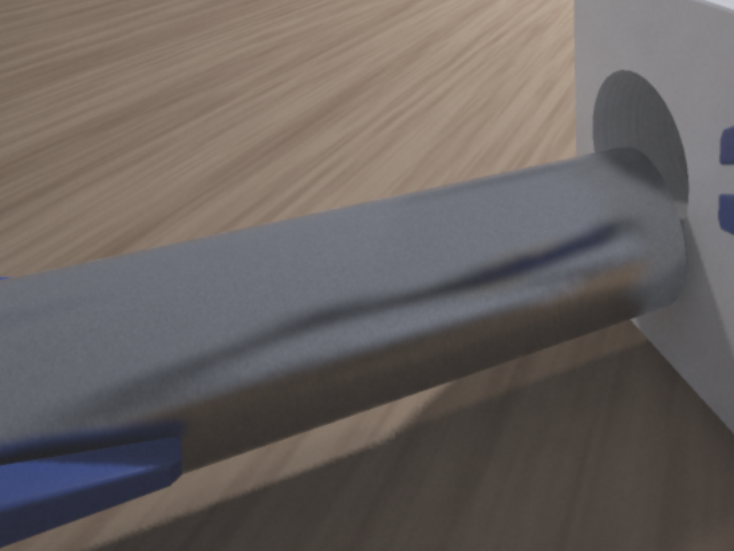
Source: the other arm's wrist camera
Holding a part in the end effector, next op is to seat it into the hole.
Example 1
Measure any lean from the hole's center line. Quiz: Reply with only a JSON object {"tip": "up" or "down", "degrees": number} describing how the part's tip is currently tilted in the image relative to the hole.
{"tip": "down", "degrees": 2}

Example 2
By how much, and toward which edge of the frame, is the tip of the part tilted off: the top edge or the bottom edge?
2° toward the bottom edge

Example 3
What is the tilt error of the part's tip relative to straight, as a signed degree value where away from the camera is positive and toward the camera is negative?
-2°

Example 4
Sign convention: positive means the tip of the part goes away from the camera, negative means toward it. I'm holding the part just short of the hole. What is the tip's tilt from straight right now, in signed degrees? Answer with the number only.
-2

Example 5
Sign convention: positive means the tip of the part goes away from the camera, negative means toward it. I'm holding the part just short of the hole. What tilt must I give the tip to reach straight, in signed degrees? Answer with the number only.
2

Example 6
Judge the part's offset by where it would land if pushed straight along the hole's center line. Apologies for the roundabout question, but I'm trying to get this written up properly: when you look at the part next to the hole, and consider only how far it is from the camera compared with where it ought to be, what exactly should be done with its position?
Move it closer to the camera

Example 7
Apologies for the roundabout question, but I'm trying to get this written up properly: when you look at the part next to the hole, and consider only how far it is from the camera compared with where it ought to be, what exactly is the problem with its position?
It's too far from the camera

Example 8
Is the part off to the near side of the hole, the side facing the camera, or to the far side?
far

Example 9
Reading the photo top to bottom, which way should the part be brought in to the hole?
Toward the top

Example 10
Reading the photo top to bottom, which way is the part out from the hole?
Toward the bottom
